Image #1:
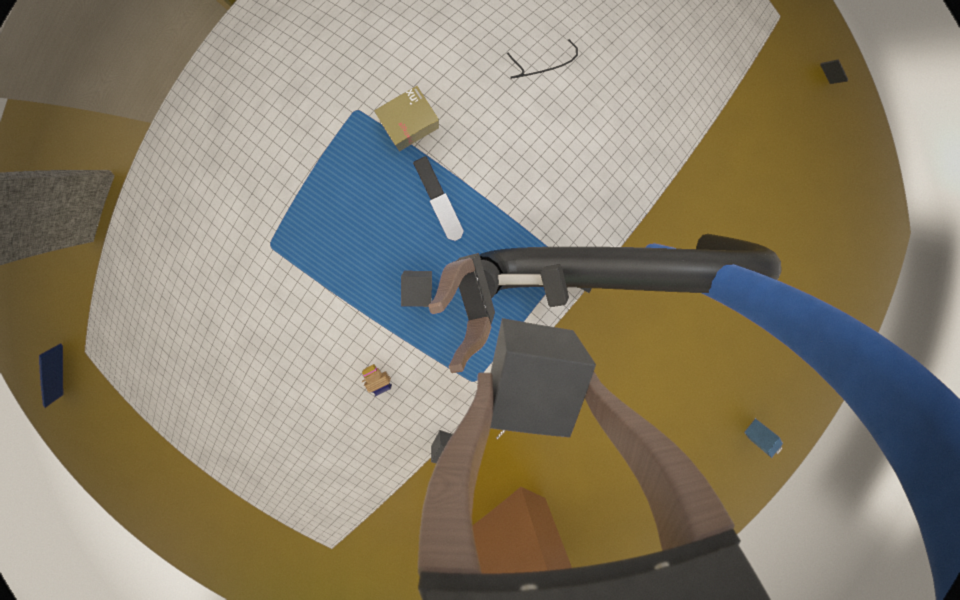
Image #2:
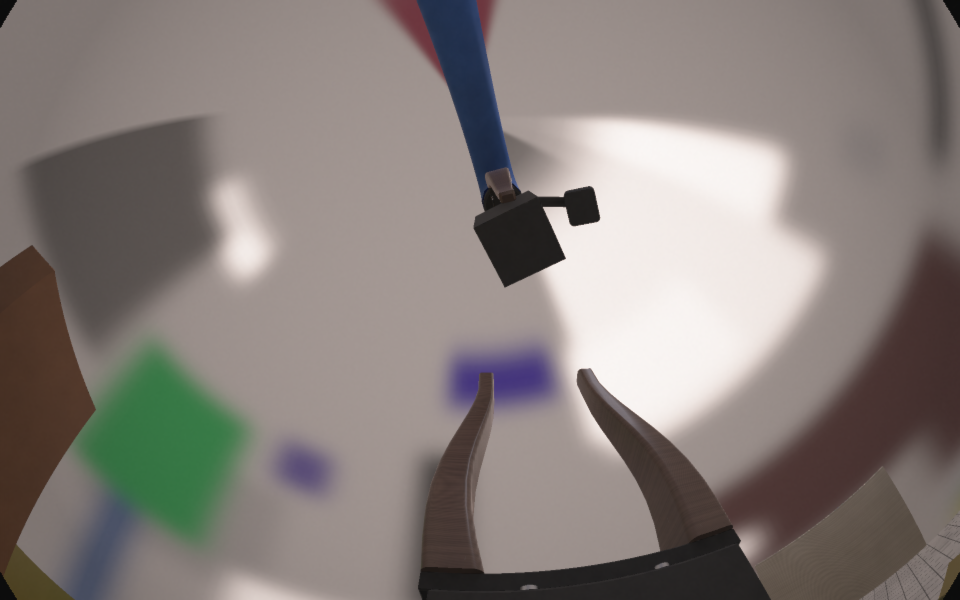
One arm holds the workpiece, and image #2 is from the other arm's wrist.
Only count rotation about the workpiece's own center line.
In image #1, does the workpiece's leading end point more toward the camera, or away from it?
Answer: away
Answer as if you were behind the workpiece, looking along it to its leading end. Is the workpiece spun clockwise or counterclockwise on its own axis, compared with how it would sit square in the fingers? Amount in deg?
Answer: clockwise, 12 degrees
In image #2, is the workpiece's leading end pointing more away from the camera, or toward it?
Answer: toward
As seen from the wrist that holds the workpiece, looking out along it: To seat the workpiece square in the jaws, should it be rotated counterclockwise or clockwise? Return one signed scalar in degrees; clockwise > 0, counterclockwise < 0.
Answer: -12
